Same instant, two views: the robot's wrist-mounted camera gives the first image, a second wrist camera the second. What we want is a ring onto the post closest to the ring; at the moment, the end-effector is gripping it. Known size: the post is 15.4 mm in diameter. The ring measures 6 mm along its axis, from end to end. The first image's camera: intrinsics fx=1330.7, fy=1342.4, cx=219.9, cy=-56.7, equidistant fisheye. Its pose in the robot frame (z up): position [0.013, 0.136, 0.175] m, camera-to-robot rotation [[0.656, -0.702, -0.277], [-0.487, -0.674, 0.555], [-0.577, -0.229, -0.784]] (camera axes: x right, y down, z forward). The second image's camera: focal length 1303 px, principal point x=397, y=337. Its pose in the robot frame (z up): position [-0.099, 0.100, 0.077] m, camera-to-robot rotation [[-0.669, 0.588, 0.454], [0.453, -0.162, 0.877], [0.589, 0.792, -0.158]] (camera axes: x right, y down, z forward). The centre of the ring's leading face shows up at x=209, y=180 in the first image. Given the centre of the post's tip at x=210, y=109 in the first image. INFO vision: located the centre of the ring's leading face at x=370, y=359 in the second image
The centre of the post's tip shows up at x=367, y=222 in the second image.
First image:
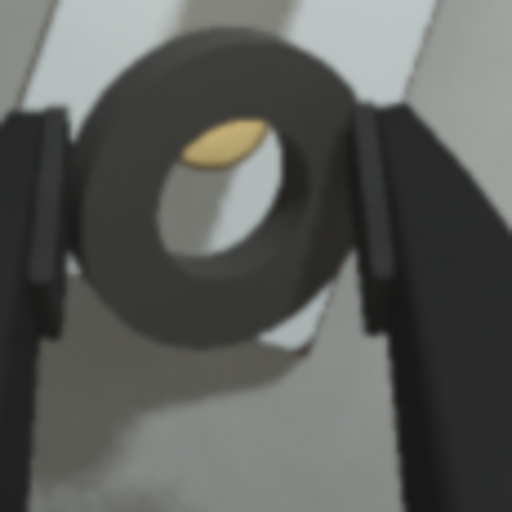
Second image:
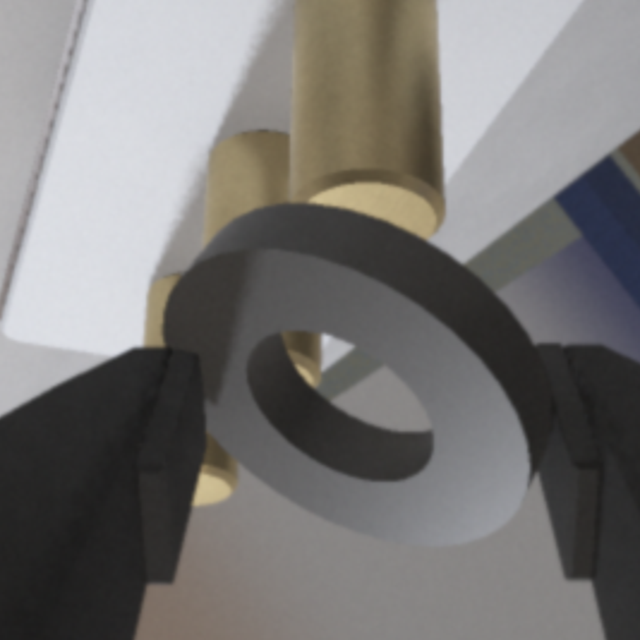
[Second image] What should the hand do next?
Swing the ring's back end 26° right and 15° away from the camera, pivoting on its leading end. Move the ring 6 mm away from the camera. Then slide it straight on.
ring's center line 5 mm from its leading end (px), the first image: x=230, y=197
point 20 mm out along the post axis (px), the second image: x=368, y=409
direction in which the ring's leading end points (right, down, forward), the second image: [0.42, -0.66, 0.62]
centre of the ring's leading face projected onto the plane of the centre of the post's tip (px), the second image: x=369, y=188
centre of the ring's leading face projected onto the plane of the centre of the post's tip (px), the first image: x=209, y=157
